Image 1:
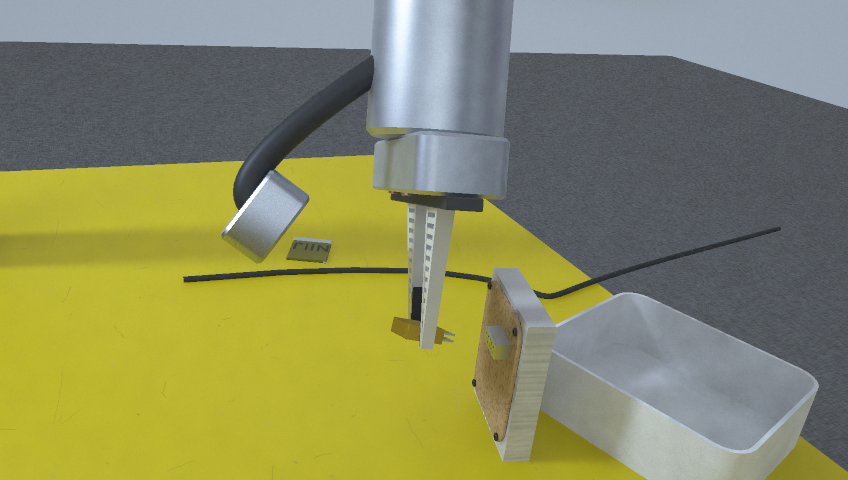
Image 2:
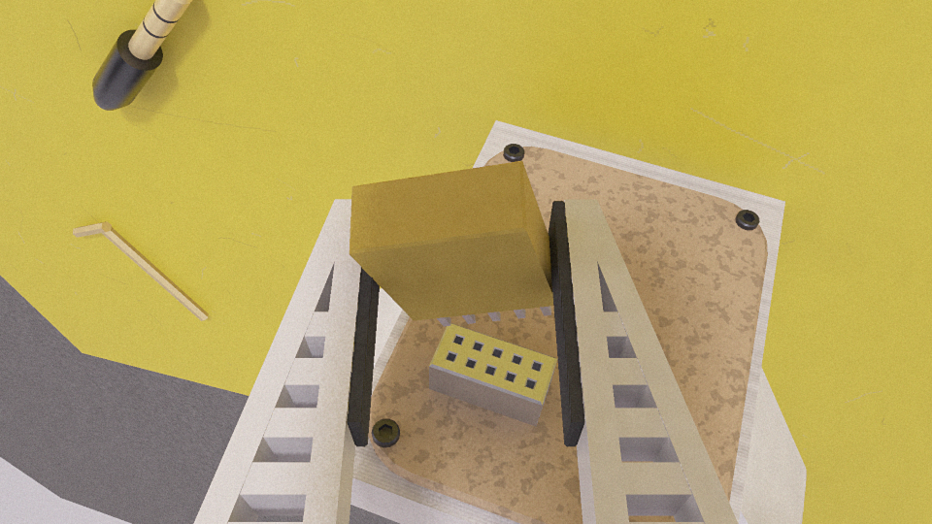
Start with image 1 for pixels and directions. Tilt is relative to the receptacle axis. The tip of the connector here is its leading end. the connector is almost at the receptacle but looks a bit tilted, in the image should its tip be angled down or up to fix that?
its tip should be angled up.
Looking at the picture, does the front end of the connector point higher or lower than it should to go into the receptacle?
lower
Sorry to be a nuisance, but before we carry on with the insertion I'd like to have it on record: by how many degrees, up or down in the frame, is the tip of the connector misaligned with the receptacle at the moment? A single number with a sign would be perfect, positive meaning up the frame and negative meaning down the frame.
-8°
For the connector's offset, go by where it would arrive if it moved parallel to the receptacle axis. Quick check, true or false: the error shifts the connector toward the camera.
True
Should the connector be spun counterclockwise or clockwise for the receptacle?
Clockwise
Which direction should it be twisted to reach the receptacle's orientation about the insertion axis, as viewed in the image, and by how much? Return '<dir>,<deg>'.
clockwise,20
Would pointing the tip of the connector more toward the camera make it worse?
No
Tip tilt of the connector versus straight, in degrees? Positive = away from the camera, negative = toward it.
+19°
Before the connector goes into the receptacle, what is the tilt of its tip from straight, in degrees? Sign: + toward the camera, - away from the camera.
-19°
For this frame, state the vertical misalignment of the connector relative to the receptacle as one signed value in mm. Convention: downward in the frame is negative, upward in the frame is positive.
+4.2 mm
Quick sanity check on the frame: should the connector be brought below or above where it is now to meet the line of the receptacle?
Below
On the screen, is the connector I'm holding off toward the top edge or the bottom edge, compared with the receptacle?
top
